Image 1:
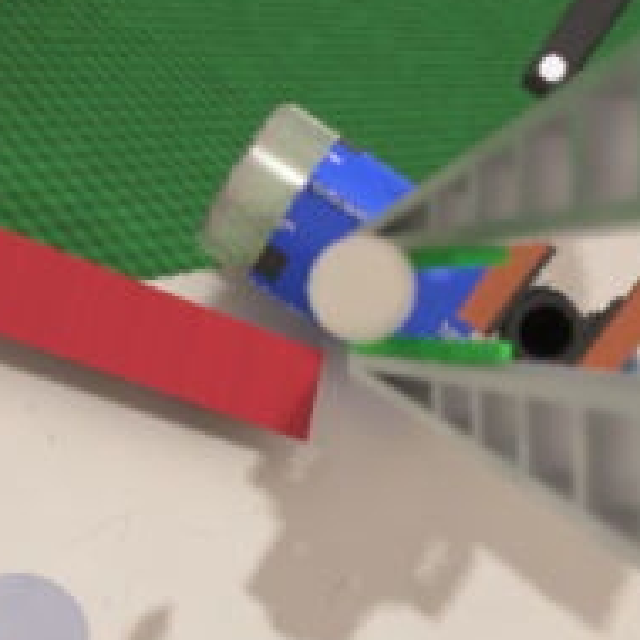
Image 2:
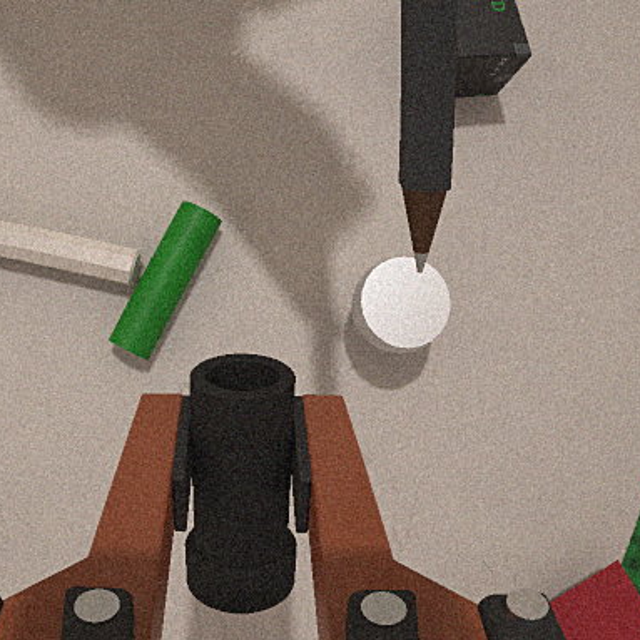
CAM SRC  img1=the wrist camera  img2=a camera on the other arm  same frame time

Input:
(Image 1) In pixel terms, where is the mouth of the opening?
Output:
[545, 332]
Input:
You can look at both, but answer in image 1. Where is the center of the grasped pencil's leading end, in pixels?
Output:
[371, 315]
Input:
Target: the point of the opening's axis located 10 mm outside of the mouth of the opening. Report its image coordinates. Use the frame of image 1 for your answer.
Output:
[548, 333]
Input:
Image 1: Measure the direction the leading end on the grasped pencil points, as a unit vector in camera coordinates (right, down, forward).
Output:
[0.06, -0.04, 1.00]
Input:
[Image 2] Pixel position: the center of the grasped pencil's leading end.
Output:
[419, 272]
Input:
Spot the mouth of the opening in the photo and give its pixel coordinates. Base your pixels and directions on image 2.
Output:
[242, 373]
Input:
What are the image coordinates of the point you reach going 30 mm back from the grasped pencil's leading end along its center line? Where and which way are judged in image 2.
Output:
[428, 77]
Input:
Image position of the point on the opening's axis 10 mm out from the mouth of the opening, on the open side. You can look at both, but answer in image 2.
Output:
[242, 304]
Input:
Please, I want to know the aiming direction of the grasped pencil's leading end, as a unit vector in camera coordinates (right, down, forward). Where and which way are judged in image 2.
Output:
[0.05, 0.82, 0.57]
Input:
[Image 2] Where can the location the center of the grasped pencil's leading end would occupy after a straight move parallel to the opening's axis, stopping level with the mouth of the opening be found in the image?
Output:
[413, 333]
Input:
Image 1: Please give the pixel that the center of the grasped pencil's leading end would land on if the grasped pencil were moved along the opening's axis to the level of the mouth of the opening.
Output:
[376, 314]
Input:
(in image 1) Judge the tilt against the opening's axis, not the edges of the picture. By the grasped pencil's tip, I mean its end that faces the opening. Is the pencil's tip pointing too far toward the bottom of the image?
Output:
Yes
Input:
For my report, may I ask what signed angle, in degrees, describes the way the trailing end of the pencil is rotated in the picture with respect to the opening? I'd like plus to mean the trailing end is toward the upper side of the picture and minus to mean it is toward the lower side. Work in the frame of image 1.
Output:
+2°
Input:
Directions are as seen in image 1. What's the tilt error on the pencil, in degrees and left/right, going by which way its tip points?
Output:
5° left
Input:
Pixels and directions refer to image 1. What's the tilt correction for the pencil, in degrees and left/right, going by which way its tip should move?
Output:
5° right
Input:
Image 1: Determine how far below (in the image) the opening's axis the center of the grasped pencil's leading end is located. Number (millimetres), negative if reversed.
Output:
-3.2
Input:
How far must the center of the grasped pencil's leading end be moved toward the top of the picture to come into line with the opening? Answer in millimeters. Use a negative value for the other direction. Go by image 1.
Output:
-3.2
